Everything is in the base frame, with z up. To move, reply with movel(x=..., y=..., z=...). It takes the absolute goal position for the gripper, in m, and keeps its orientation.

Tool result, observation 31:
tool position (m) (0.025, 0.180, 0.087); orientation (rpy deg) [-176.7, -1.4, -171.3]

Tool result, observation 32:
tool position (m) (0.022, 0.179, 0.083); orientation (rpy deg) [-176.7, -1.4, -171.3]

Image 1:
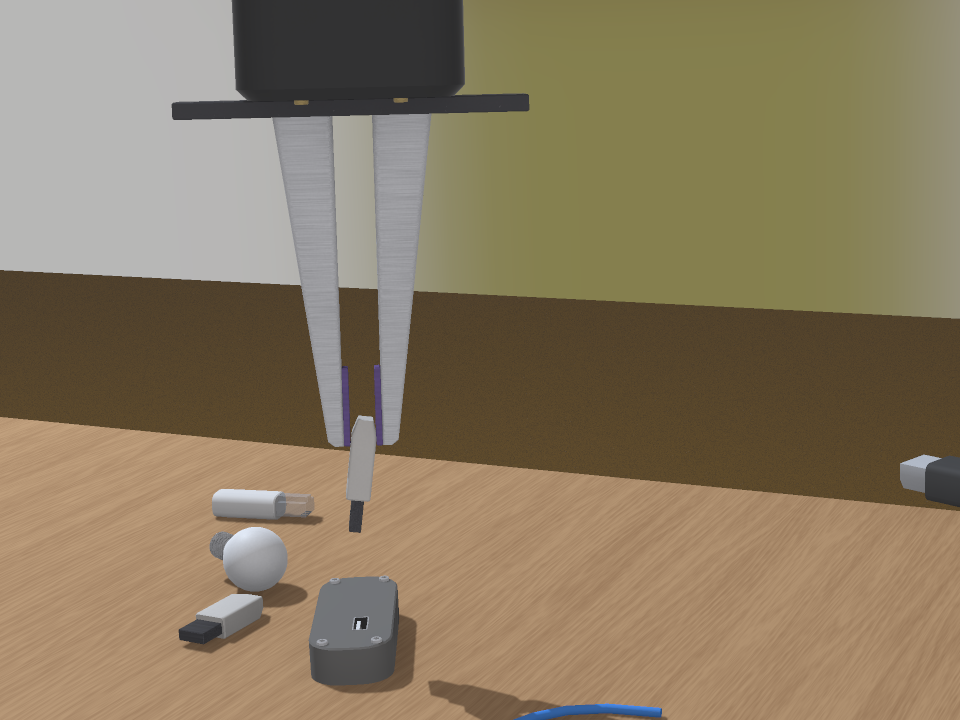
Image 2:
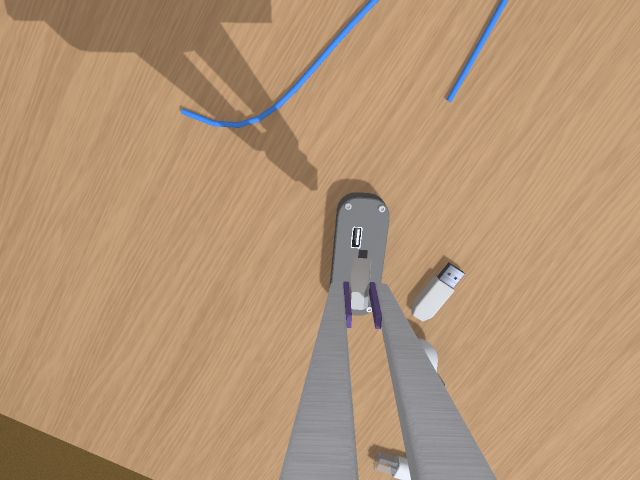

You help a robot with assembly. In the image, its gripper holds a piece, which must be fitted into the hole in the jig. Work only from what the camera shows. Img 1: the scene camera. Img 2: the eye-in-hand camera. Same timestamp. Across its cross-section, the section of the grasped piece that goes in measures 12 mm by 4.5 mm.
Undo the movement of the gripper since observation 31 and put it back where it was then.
movel(x=0.025, y=0.180, z=0.087)
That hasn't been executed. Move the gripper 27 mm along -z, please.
movel(x=0.022, y=0.179, z=0.056)
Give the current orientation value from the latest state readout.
[-176.7, -1.4, -171.3]
